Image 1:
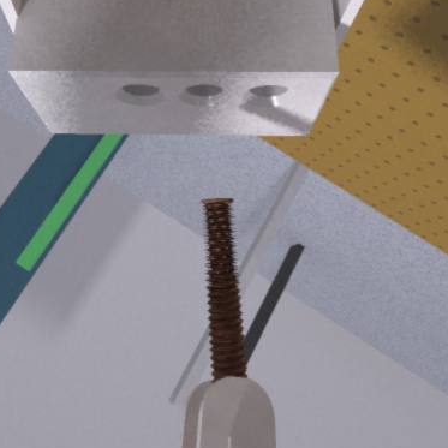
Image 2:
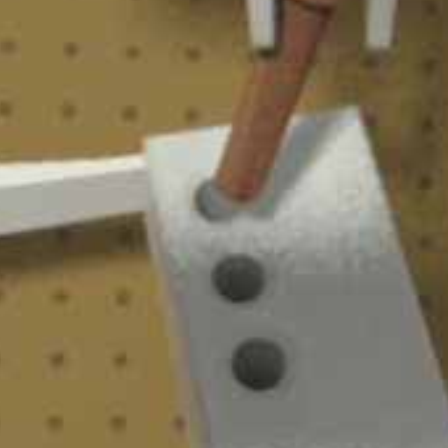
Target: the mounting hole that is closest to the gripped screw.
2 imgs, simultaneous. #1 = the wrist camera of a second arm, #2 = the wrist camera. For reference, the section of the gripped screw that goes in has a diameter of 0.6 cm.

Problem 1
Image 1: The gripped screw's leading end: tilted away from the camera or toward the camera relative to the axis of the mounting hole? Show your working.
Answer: If it were straight, the gripped screw would be seen about 76° from end-on
It's seen about 87° from end-on
Its rear end leans 87 - 76 = 11° away from the camera, so its leading end points toward the camera
Final answer: Toward
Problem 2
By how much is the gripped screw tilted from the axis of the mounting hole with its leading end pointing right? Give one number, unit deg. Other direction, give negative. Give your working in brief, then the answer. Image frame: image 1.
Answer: Leading end at (216, 199)
20 mm back along its center line: (225, 323)
If it were straight, that would be at (217, 324)
The difference has a component of 9.0 px right
At about 6.26 px/mm, that's 9.0 / 6.26 = 1.4 mm
Its rear end leans asin(1.4 / 20) = 4° that way, so its leading end points left
Final answer: -4
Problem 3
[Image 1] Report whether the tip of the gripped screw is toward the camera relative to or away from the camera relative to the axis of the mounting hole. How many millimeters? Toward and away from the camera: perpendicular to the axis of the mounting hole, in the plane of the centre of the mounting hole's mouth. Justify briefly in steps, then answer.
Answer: Image 1: leading end at (216, 199), mounting hole at (204, 95)
Image 2: leading end at (237, 184), mounting hole at (239, 273)
Let g be the gap along the axis, d the offset away from image 1's camera, and s the offset to the right in image 1
s ≈ 2.3 mm
In image 1 it looks 17.7 mm out along the axis: 0.91 g + 0.4 d = 17.7
In image 2 it looks -1.4 mm across the axis (right is positive): 0.95 d - 0.32 s = -1.4
Solving: g = 19.8 mm, d = -0.7 mm
Final answer: Toward, 0.7 mm
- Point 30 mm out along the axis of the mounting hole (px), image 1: (203, 261)
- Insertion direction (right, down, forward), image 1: [0.03, -0.92, 0.40]
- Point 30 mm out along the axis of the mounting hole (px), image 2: (253, 155)
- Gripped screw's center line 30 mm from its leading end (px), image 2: (301, 11)
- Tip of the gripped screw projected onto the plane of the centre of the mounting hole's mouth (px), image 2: (230, 259)
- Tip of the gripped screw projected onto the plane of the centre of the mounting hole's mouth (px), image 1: (216, 94)
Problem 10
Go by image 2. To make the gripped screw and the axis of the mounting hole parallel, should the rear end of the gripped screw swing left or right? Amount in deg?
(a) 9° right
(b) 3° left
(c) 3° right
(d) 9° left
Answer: d
